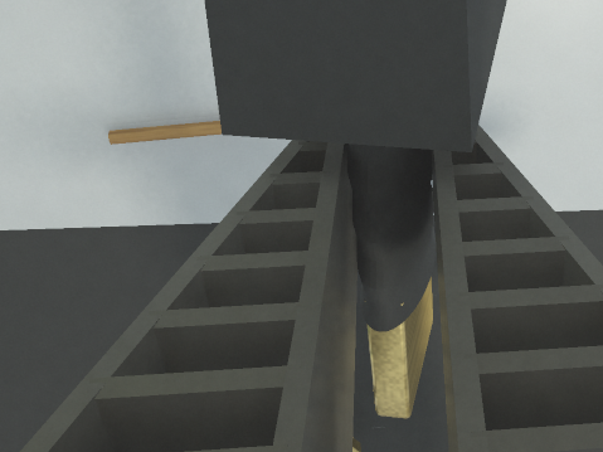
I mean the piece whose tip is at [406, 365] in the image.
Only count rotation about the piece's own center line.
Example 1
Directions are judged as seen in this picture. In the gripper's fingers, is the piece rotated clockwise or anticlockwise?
clockwise
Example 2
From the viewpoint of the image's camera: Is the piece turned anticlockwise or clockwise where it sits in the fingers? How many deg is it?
12.0° clockwise
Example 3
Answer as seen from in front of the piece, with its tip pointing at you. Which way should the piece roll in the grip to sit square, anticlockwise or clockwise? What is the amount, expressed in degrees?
12.0° clockwise
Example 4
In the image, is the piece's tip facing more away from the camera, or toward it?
away
